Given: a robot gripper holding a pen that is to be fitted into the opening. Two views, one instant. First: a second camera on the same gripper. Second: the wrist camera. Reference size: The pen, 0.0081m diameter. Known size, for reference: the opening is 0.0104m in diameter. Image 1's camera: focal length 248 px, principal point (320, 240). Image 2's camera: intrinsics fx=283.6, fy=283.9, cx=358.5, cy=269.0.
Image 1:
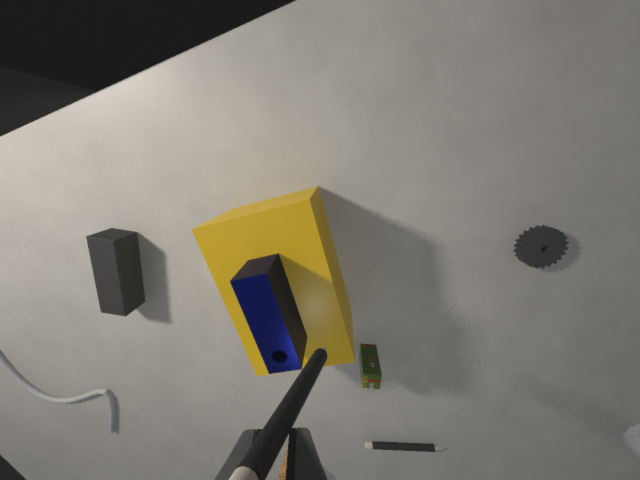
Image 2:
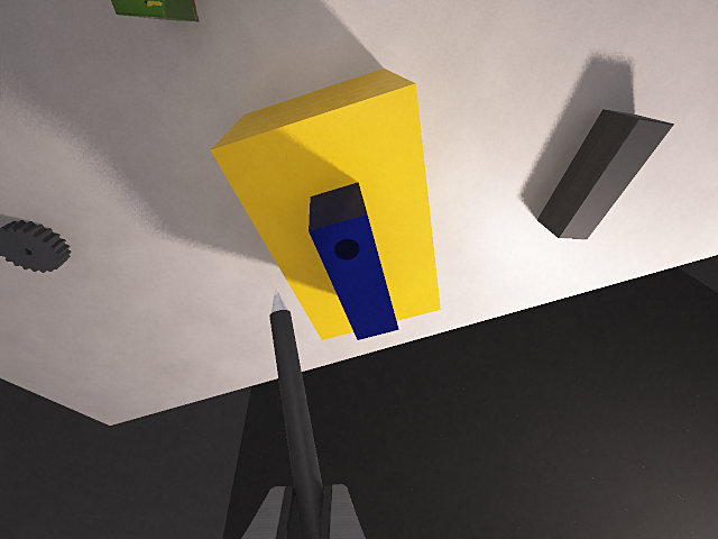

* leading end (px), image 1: (325, 347)
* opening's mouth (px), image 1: (279, 356)
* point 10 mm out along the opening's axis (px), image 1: (275, 369)
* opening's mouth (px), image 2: (346, 249)
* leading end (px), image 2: (276, 289)
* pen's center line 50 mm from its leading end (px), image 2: (297, 421)
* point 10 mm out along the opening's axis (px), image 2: (349, 265)
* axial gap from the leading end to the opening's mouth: 5.0 mm
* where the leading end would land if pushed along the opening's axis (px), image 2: (277, 281)
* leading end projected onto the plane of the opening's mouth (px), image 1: (325, 341)
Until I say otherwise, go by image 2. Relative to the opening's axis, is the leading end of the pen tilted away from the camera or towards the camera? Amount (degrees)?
towards, 19 degrees
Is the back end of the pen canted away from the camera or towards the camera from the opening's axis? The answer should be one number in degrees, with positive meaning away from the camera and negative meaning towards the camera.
19
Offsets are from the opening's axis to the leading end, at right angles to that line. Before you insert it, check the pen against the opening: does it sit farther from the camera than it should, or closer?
Farther
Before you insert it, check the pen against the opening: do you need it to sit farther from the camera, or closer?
Closer
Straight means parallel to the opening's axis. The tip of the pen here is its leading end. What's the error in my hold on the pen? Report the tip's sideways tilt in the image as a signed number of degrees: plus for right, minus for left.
-13°
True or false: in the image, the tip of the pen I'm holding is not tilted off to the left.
False
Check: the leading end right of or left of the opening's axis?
left
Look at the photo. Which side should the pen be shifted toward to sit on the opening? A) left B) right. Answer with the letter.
B
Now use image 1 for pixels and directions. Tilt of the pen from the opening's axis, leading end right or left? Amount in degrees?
right, 14 degrees
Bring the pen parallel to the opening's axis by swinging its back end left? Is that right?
no
